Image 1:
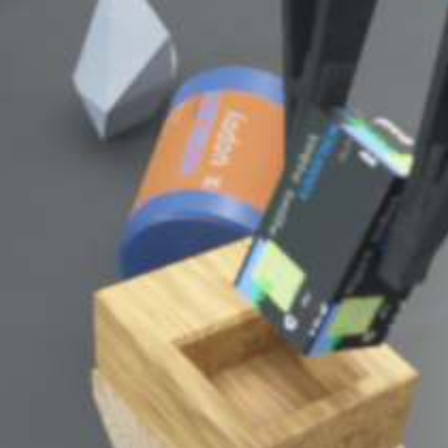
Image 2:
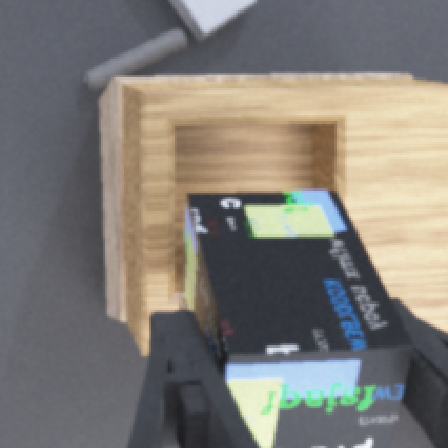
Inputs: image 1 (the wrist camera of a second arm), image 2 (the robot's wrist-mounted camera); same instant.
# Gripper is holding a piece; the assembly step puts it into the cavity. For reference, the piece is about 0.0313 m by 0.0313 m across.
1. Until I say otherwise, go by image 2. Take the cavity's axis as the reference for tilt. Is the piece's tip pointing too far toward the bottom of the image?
No
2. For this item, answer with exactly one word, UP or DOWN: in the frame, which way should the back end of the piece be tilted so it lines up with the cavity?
UP
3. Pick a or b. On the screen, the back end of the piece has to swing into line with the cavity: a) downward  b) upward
b
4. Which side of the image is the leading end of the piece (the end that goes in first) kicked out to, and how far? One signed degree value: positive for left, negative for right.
-2°
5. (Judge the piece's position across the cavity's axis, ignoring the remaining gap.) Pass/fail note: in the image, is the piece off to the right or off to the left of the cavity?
Off to the left
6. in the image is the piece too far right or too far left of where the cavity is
too far left
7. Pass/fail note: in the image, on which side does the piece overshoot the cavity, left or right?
Left
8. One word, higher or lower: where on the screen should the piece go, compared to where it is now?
higher
